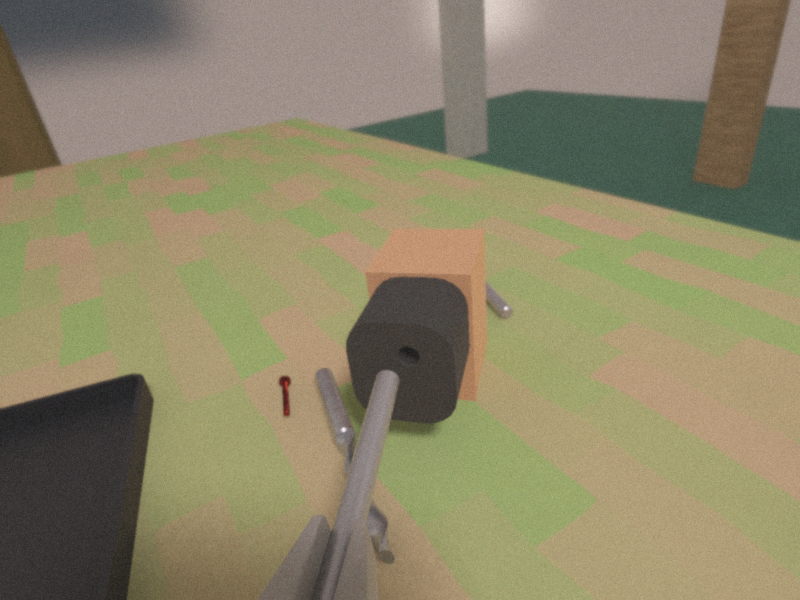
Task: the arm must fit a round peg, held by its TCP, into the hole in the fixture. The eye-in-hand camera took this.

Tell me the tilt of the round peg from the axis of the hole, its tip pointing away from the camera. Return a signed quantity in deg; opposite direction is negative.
-1
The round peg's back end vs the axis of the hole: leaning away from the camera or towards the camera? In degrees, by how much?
1 deg away
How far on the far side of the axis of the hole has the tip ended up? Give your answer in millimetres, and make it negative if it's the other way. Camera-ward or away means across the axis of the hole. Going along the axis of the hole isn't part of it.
-2.5
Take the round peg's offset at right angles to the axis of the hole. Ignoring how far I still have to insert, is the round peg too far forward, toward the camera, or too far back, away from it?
It's too far forward.
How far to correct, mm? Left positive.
-3.3 mm
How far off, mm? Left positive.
3.3 mm
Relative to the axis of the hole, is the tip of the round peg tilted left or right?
Left
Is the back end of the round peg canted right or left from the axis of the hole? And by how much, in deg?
6 deg right
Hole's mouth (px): (408, 356)
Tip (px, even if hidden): (388, 377)
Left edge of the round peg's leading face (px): (379, 374)
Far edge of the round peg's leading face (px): (385, 383)
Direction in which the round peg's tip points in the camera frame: [0.16, -0.56, 0.81]
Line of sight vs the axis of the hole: 39 deg
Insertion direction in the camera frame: [0.25, -0.50, 0.83]
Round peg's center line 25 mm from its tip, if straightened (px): (363, 436)
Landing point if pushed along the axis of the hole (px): (401, 346)
